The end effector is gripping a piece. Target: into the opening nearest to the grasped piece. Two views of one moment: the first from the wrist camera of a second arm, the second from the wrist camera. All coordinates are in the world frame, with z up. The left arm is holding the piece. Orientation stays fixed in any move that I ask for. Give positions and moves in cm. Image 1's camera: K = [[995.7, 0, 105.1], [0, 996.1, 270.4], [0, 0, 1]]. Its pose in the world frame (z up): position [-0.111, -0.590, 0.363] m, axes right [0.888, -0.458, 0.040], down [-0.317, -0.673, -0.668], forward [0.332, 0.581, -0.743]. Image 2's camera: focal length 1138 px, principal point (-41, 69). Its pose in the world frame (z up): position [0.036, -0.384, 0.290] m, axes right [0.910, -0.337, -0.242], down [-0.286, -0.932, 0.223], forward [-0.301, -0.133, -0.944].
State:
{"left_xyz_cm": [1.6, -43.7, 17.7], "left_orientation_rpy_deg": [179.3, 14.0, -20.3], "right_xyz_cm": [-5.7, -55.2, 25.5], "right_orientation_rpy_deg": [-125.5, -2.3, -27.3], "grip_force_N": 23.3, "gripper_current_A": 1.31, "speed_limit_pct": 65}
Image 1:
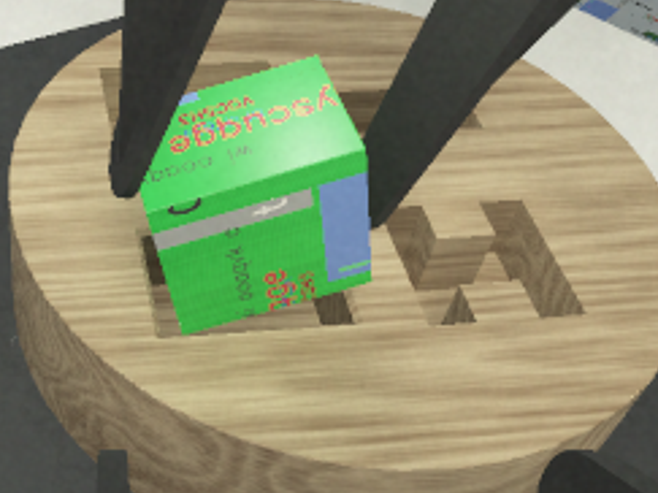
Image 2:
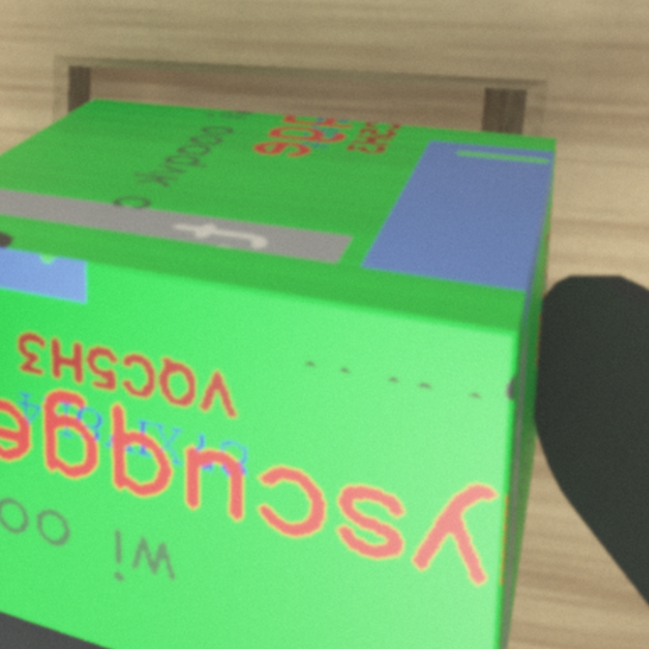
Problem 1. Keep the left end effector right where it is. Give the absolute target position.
[1.6, -43.7, 17.7]
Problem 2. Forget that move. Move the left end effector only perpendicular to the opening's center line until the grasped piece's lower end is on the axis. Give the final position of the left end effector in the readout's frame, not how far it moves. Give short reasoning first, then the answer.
Now at [1.6, -43.7, 17.7]
Move by [-0.2, 0.2, 0.0]
x: 1.6 - 0.2 = 1.4
y: -43.7 + 0.2 = -43.5
z: 17.7 + 0.0 = 17.7
Answer: [1.4, -43.5, 17.7]
